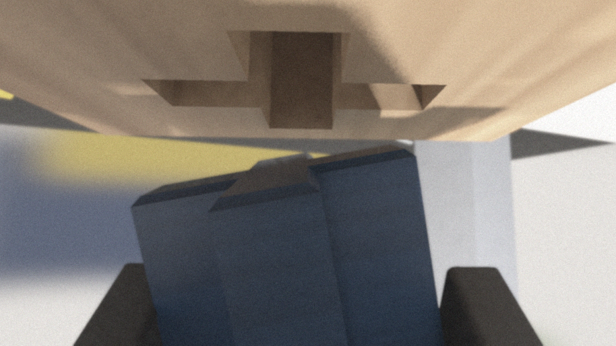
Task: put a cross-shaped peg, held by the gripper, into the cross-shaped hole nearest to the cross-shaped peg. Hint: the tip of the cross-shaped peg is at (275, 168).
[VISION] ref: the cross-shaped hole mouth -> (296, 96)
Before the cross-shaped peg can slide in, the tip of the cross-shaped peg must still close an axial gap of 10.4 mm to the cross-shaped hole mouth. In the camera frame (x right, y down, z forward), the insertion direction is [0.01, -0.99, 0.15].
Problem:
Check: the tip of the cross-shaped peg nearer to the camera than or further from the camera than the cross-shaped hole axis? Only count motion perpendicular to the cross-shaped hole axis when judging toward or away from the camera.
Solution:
further
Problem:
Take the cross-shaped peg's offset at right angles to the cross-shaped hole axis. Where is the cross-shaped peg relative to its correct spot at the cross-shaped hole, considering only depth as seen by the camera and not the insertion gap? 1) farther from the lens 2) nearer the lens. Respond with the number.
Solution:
1
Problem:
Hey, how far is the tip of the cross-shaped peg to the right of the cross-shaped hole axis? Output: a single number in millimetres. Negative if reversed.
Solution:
-2.9
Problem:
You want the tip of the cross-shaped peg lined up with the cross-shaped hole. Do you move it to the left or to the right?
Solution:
right
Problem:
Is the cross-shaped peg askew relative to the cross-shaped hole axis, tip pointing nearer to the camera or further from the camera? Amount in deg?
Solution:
nearer, 15°
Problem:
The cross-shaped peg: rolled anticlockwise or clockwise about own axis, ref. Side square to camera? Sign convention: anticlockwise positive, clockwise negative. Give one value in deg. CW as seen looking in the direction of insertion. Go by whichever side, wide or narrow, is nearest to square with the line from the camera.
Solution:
5
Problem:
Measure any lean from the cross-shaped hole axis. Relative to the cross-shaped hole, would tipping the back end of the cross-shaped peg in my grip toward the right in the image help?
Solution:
No
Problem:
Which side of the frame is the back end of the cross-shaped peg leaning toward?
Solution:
Right
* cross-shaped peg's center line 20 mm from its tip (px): (298, 287)
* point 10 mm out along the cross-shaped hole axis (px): (295, 161)
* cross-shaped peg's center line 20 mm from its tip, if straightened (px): (271, 299)
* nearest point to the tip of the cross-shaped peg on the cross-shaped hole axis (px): (295, 164)
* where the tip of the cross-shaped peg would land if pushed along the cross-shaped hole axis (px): (277, 104)
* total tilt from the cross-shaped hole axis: 19°
